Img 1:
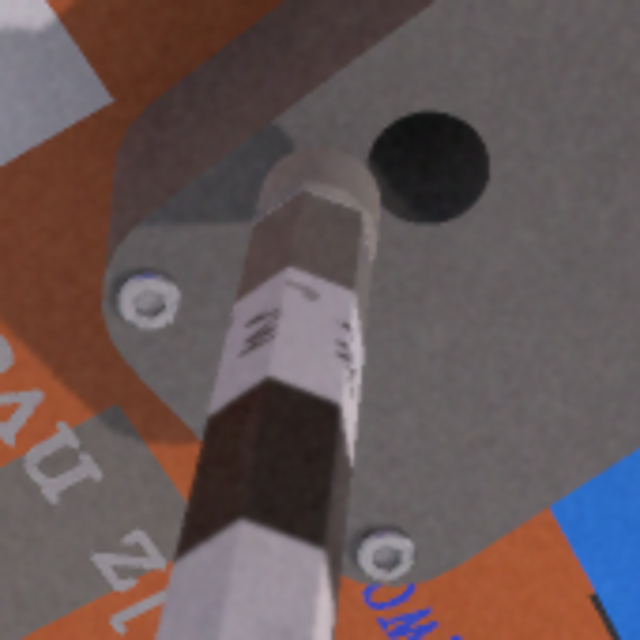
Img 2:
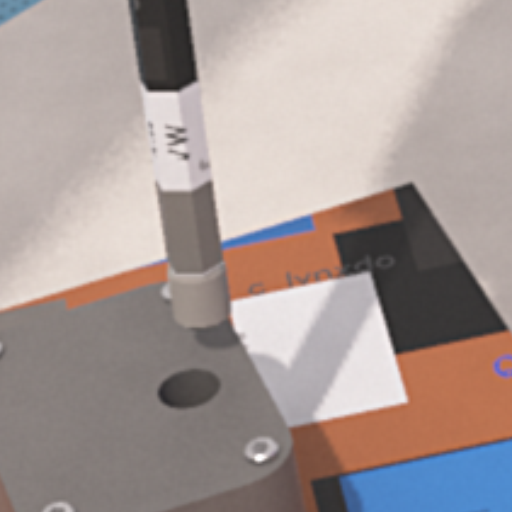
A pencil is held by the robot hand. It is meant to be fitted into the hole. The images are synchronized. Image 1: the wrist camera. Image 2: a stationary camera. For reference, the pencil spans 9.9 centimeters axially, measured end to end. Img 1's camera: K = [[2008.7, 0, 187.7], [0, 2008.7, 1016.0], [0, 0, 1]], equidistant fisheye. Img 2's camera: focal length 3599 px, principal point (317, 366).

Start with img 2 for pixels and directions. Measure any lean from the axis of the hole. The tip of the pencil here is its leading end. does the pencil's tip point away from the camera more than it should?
no
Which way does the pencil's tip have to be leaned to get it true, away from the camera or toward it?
Away
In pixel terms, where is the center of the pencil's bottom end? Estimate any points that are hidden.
(203, 318)
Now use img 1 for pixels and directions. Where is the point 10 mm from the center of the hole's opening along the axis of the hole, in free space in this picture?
(442, 213)
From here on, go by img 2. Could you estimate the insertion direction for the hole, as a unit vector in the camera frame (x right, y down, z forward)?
[0.15, 0.79, 0.60]
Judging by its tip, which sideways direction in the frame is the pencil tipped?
Left
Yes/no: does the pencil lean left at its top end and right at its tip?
no
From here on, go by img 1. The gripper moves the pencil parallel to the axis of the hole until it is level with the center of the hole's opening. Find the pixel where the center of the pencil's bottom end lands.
(316, 167)
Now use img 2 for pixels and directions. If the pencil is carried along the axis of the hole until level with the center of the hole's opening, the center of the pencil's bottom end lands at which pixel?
(211, 353)
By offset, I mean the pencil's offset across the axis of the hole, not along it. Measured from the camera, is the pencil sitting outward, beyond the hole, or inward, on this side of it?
Outward
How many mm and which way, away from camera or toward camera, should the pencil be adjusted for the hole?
7.7 mm toward the camera.
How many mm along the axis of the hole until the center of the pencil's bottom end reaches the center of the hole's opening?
6.9 mm
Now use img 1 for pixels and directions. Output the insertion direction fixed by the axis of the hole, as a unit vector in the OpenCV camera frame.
[0.00, -0.70, 0.72]
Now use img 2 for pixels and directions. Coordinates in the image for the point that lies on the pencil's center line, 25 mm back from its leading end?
(182, 174)
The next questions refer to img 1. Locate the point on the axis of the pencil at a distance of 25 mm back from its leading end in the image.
(298, 332)
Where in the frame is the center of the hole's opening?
(428, 168)
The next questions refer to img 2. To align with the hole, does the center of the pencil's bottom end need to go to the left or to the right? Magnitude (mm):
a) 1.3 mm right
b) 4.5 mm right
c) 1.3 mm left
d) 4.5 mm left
d
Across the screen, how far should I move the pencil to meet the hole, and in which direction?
4.5 mm to the left
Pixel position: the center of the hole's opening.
(189, 388)
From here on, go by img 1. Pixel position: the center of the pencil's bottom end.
(321, 197)
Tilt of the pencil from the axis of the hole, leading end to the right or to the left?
right
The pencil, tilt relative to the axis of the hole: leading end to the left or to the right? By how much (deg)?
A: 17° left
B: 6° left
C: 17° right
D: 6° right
D
